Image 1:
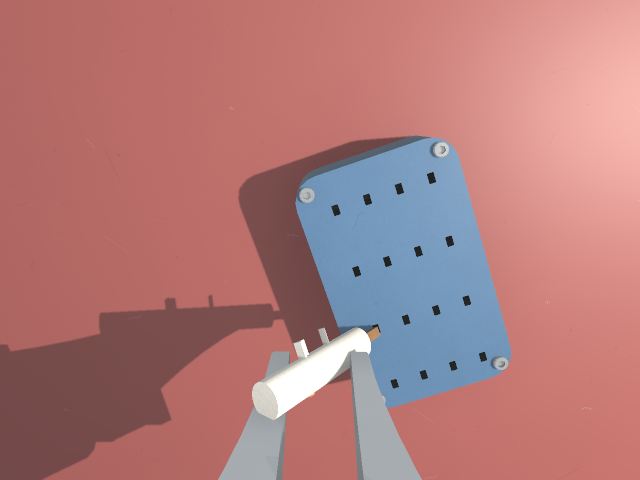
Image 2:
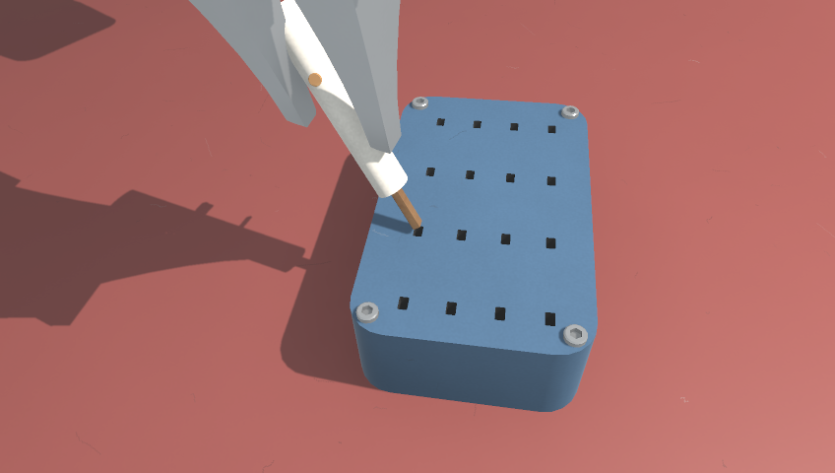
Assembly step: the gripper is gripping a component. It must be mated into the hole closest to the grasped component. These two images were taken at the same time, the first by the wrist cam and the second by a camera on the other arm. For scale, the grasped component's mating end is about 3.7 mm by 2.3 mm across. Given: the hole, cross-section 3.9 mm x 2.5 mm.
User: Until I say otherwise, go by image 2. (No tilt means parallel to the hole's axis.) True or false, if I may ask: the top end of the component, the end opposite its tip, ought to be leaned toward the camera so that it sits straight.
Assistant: True

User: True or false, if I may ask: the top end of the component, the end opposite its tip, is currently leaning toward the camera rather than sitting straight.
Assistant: False

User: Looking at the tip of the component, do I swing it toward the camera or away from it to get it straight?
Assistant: Away

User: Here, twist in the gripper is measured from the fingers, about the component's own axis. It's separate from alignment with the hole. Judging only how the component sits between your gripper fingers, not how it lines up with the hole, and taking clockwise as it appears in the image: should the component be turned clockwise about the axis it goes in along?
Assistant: Yes

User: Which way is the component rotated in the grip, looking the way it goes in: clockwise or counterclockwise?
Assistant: counterclockwise

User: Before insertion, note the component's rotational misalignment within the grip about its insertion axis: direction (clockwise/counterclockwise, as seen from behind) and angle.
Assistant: Counterclockwise, 22.7°

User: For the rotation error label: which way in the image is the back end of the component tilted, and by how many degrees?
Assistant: Left, 27.0°

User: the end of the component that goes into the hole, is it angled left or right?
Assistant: right

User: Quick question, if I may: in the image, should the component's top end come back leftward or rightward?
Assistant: It should come back 27.0° rightward.
